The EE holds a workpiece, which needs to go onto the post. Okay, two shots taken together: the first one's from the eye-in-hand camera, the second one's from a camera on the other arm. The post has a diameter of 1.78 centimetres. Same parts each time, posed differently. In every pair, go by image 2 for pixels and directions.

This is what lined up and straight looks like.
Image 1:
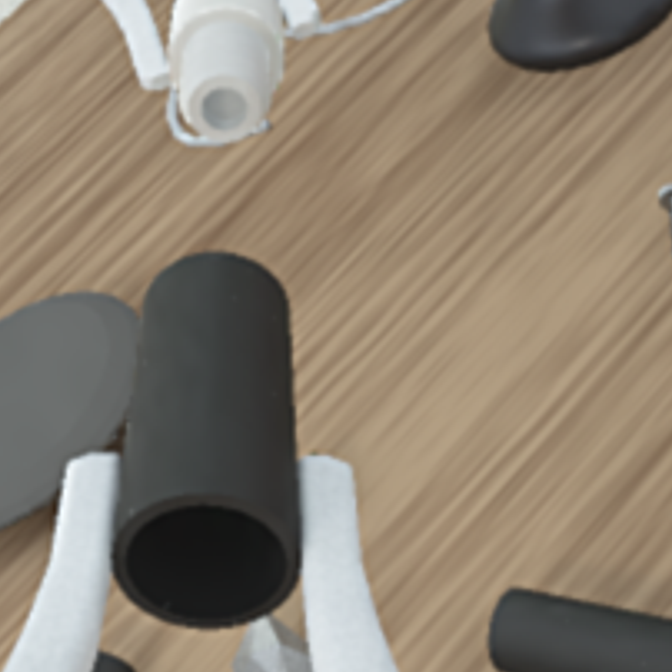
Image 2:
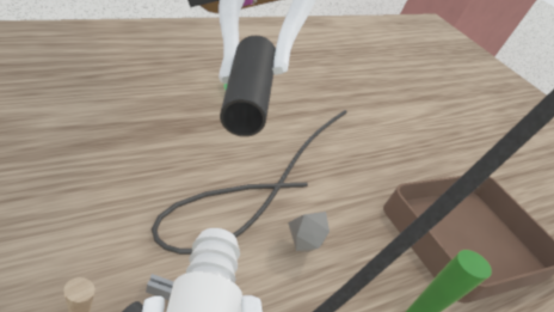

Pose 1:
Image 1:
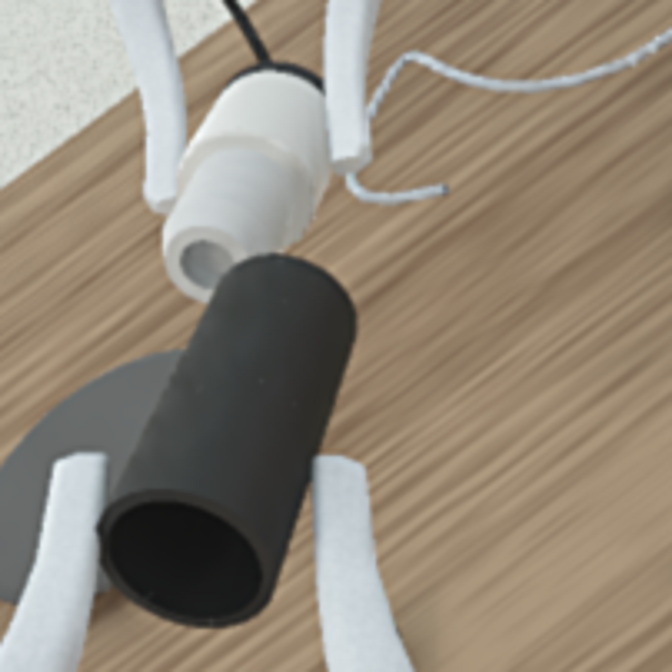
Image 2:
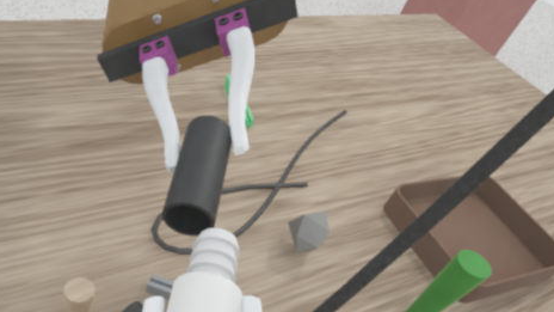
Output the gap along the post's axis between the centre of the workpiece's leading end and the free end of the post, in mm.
10

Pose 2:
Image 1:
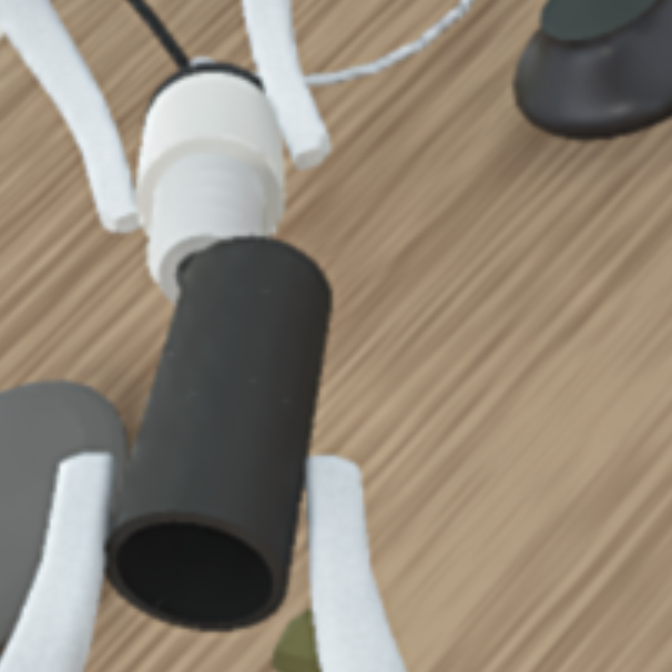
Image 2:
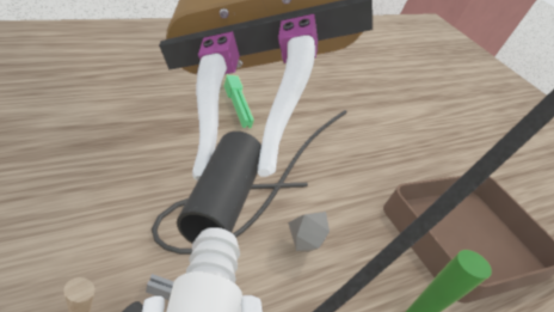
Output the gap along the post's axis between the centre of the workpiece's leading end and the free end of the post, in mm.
5

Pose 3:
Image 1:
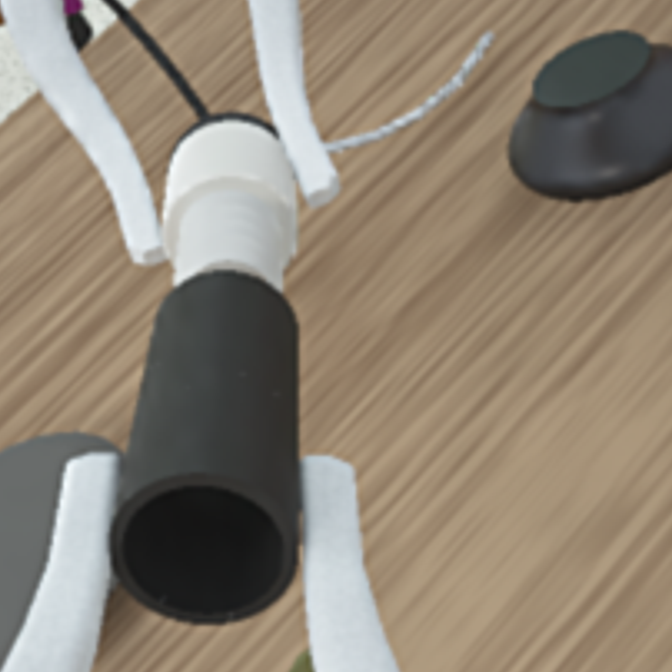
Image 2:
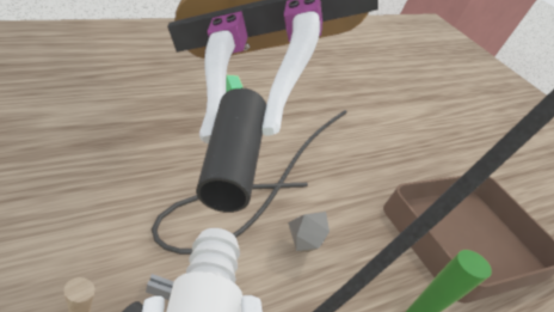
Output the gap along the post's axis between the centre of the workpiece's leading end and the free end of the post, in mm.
18

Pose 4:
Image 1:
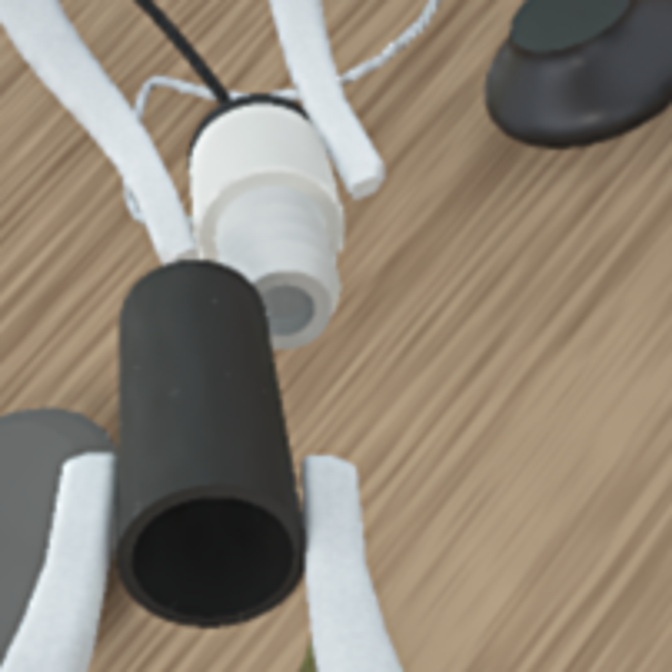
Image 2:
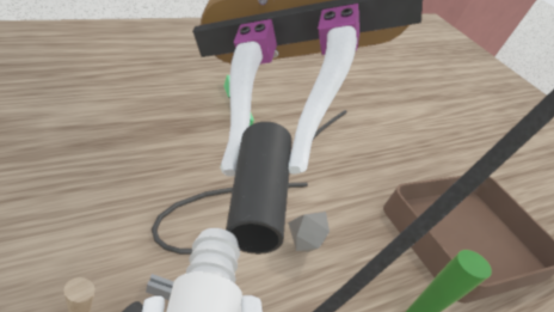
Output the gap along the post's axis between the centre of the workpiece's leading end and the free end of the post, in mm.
1
